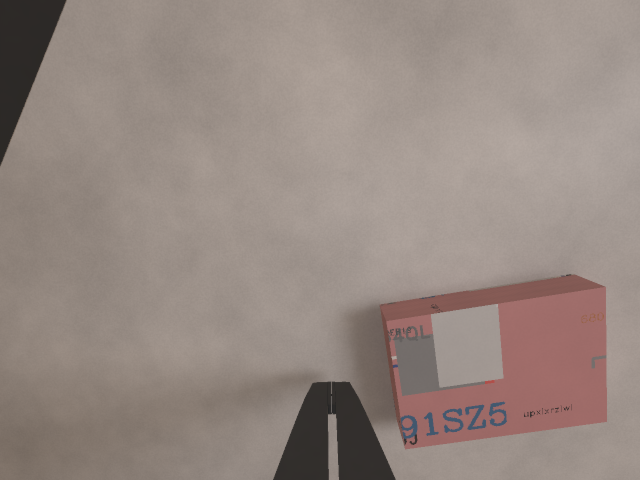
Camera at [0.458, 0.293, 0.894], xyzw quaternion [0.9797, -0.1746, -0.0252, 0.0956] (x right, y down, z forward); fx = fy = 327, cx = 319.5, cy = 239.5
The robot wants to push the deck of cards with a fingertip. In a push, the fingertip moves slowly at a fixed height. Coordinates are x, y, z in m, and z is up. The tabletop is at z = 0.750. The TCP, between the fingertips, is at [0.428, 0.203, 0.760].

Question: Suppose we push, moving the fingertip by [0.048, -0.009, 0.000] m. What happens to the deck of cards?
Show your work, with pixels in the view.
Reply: The push goes from [331, 385] to [438, 370].
In the view, it goes mostly right.
The center of mass is at [489, 361].
The push's line passes through the center of mass.
Pushing right, through the center of mass, slides it with almost no turn.
Answer: It slides along with almost no turn.
